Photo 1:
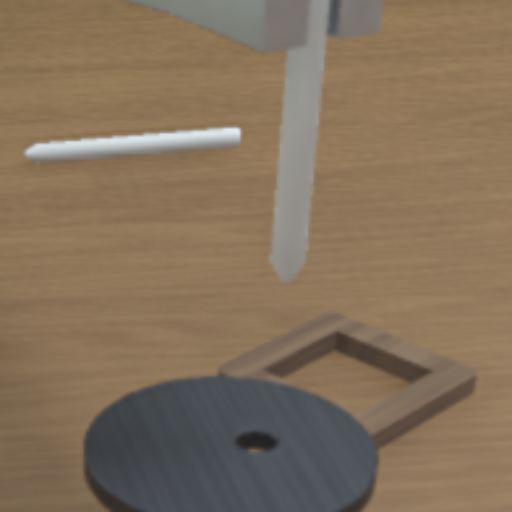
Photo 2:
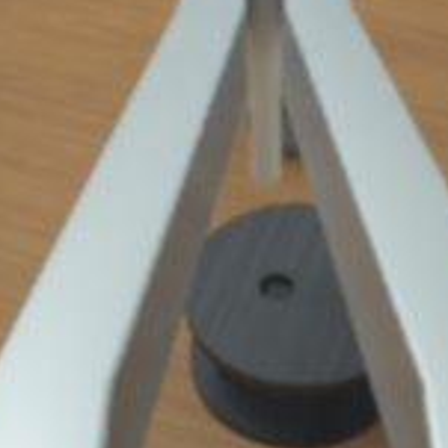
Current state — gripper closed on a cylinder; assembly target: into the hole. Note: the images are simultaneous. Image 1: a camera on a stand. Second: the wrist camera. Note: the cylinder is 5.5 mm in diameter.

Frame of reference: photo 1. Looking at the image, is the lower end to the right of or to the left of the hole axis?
right

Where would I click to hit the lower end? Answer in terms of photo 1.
(286, 279)

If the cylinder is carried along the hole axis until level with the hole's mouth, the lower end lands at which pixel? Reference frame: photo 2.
(266, 280)

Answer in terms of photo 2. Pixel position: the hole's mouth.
(277, 285)

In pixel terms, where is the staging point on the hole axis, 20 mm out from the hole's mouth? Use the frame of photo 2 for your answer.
(277, 224)

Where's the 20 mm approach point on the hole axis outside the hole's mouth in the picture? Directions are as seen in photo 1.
(264, 335)

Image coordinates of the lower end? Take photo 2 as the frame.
(265, 184)

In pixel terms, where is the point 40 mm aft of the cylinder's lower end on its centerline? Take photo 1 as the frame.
(308, 29)

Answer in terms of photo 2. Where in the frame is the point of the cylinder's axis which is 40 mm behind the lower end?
(264, 21)

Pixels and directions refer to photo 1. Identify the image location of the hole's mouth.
(256, 439)

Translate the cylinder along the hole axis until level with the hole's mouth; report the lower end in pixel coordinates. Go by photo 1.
(272, 440)
